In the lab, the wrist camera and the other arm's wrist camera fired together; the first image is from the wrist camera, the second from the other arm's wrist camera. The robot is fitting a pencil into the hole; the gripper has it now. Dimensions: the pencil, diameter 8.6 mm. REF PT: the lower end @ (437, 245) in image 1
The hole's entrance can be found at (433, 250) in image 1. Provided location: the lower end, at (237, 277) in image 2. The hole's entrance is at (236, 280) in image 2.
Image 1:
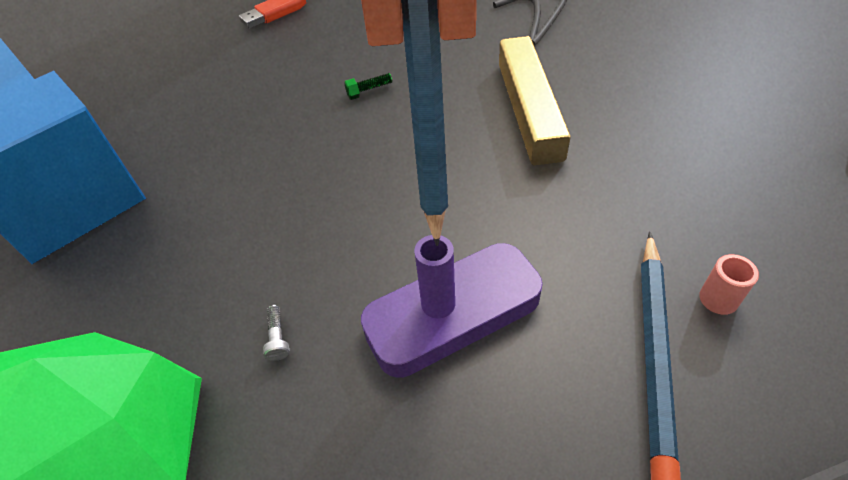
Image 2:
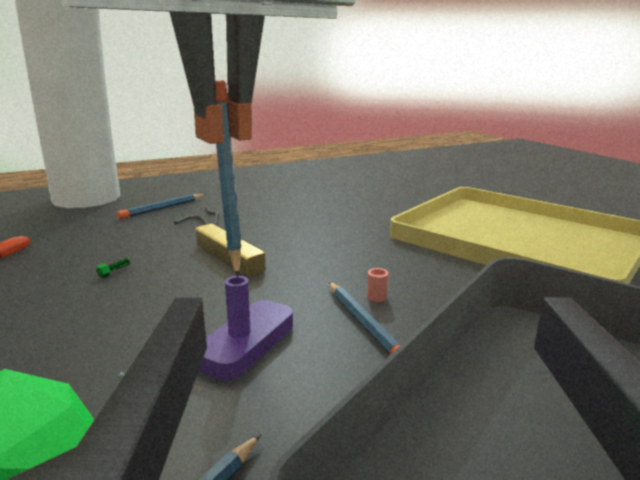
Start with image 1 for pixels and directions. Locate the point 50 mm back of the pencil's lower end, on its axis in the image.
(427, 116)

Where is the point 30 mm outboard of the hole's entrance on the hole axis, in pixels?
(428, 187)

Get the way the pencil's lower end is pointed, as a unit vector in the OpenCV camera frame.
[0.07, 0.69, 0.72]

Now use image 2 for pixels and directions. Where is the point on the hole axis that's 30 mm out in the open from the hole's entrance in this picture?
(233, 230)

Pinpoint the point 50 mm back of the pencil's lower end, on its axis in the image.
(228, 189)

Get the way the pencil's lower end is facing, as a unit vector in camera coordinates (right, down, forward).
[0.05, 0.95, 0.30]

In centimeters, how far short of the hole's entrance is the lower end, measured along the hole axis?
0.2 cm

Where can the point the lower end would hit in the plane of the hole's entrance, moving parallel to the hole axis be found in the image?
(237, 279)

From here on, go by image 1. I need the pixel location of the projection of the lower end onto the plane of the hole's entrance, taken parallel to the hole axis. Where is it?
(437, 248)

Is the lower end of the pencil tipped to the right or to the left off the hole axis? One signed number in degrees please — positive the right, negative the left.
0

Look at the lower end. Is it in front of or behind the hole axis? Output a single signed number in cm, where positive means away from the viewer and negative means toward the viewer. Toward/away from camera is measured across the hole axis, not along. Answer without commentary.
0.1

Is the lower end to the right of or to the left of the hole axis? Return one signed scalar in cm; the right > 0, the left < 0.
0.1

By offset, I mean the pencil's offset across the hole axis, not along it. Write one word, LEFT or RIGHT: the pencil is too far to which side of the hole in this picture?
RIGHT

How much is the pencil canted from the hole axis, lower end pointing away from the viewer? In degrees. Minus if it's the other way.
-5

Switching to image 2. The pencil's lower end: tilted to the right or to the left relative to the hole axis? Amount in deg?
right, 2 degrees

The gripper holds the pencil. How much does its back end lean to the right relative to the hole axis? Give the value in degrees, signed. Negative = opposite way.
-2

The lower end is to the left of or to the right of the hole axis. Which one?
right

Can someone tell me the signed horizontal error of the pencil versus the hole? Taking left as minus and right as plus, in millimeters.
+1 mm

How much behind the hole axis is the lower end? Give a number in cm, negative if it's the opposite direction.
0.1

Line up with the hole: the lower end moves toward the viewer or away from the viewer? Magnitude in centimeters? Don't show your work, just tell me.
toward, 0.1 cm
